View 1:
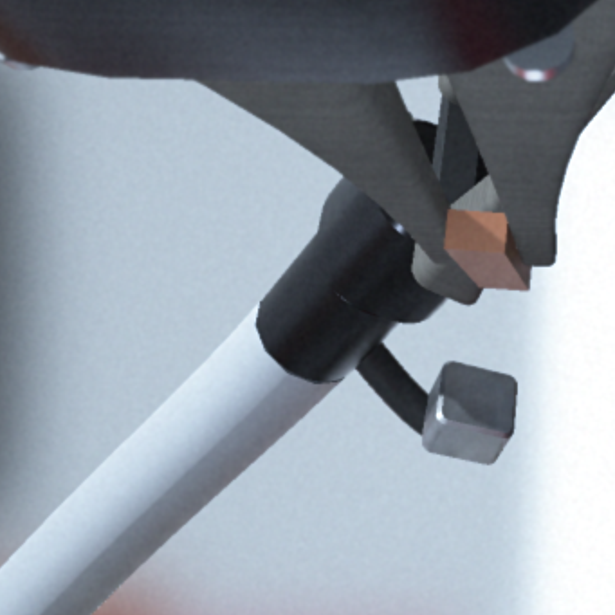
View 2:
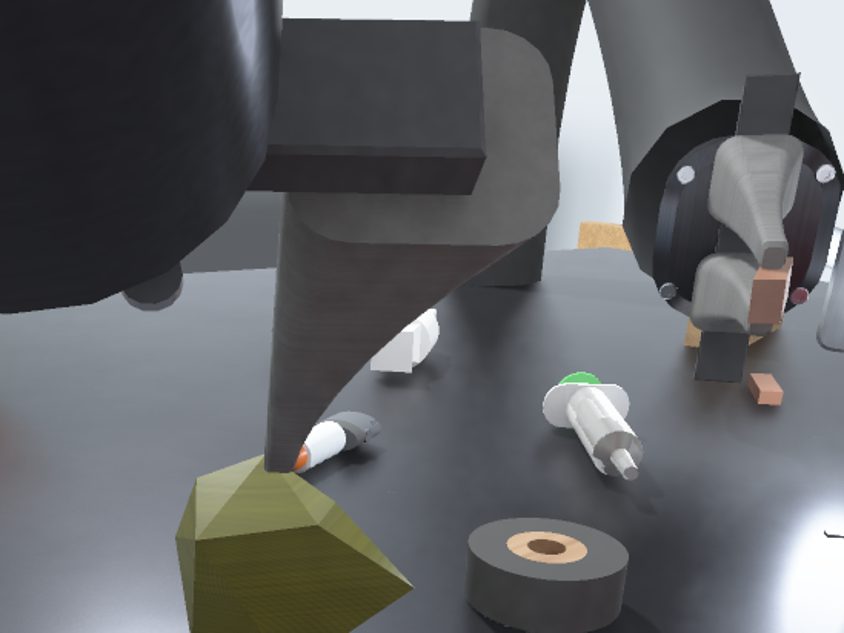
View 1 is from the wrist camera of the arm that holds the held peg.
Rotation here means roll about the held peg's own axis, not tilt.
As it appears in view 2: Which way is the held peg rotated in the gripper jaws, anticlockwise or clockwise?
Anticlockwise

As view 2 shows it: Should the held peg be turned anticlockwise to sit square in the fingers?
No

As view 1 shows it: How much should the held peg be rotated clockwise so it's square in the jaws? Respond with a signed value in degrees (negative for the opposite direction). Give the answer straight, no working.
-3
